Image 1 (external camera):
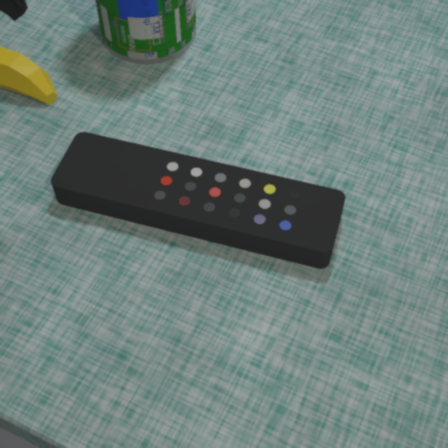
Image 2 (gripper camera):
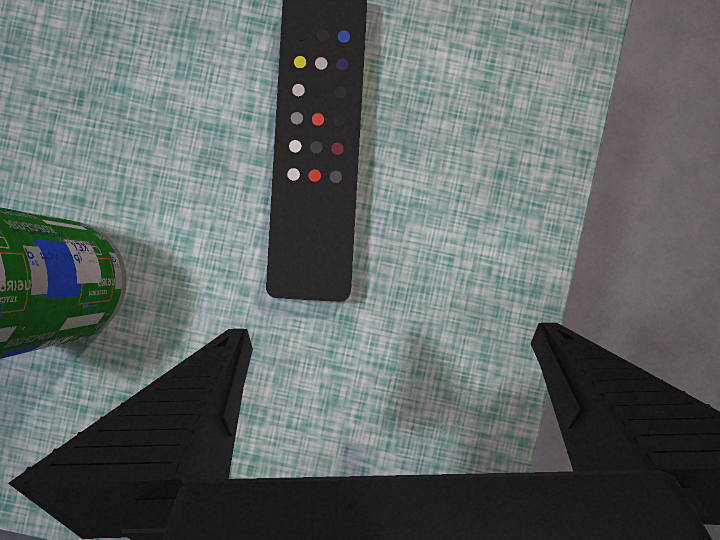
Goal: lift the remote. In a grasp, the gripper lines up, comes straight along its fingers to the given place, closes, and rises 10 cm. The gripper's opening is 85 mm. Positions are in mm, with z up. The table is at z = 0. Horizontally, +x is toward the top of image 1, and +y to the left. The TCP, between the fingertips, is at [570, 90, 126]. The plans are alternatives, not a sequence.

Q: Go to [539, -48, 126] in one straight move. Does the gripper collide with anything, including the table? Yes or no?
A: No

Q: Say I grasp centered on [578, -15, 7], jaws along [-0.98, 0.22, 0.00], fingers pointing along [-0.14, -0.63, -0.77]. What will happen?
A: It's held firmly, and lifts cleanly.

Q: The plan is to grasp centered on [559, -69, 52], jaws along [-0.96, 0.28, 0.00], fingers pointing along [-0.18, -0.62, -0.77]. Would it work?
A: No
